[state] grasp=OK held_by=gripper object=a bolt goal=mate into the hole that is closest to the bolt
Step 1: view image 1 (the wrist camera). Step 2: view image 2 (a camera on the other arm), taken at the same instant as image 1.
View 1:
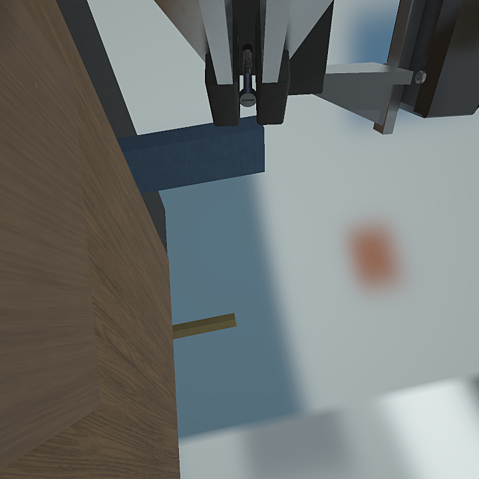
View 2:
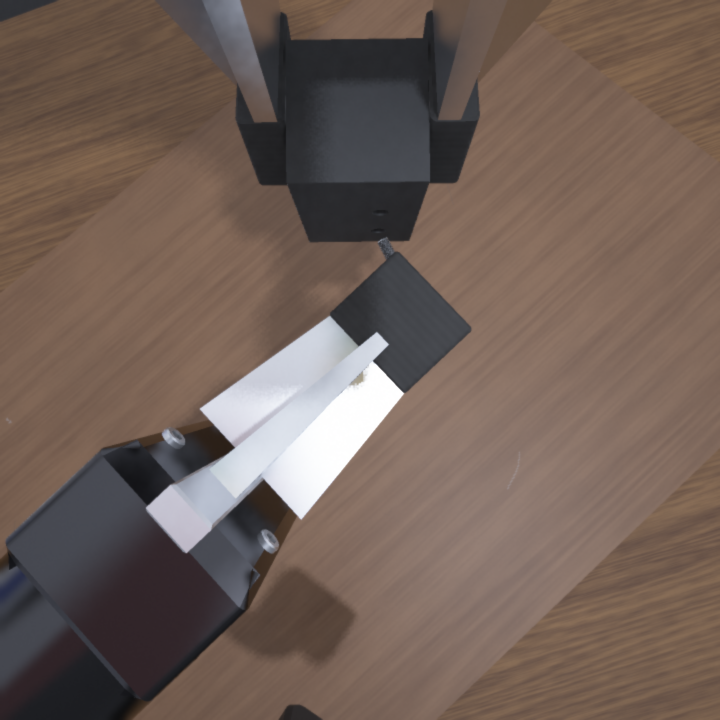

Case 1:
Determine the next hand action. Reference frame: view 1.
Swing the bolt's back end 26° up in the image, pivoting on its tip. Move the bolt 0.9 mm up in the image. Then guide it straight in.
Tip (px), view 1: (247, 53)
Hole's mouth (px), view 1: (247, 49)
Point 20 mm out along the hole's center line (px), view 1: (247, 55)
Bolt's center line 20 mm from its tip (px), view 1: (247, 89)
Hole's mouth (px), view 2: (378, 230)
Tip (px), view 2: (382, 240)
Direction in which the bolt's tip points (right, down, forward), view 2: [-0.45, -0.89, 0.04]
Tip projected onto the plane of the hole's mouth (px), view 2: (382, 231)
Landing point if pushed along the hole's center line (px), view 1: (247, 52)
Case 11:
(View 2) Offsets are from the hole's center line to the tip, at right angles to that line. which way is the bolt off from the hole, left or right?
right
